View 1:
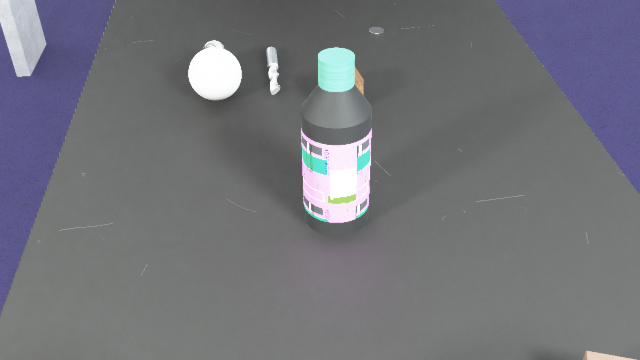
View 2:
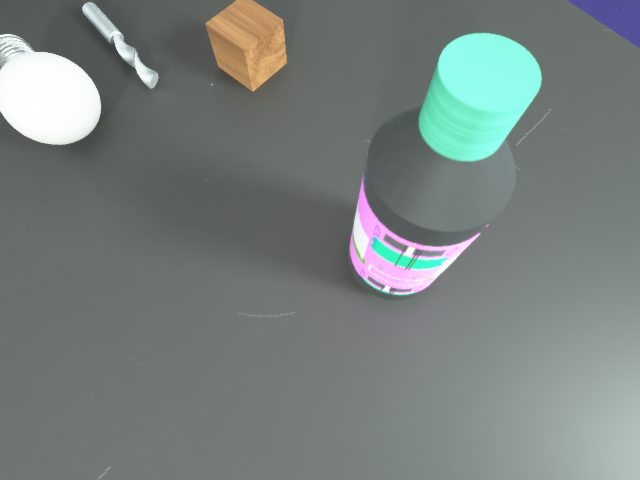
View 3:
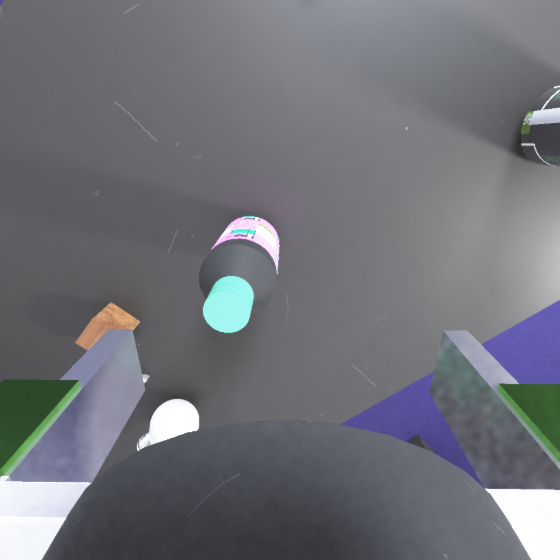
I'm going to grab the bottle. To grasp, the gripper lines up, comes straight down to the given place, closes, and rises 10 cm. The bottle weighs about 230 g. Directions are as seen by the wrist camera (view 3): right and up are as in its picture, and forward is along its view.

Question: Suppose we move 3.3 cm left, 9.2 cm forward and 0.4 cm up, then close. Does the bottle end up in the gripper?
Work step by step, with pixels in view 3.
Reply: Open fingertips: (152, 314) and (303, 315)
Their height above the table: 15.8 cm
Way in: clear.
Between the pads: nothing. They close 0.2 cm short of it.
Answer: No
